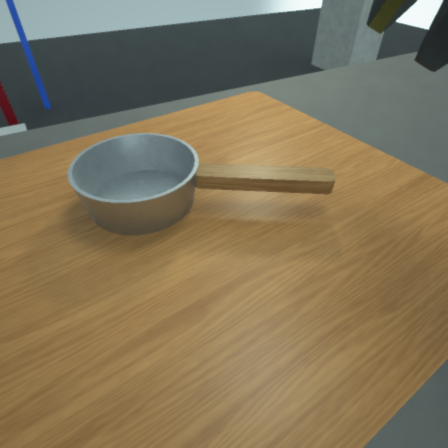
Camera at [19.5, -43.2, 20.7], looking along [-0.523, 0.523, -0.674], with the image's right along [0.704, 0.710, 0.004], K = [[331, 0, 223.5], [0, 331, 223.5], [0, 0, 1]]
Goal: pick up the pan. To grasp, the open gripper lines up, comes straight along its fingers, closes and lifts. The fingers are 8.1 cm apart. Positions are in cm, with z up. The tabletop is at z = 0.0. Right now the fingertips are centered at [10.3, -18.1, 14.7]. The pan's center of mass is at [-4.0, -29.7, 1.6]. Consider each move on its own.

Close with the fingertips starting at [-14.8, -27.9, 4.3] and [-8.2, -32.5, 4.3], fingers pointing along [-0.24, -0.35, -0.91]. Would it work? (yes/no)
no

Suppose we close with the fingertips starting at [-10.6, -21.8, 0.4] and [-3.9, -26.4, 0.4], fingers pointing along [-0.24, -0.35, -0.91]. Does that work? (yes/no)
no
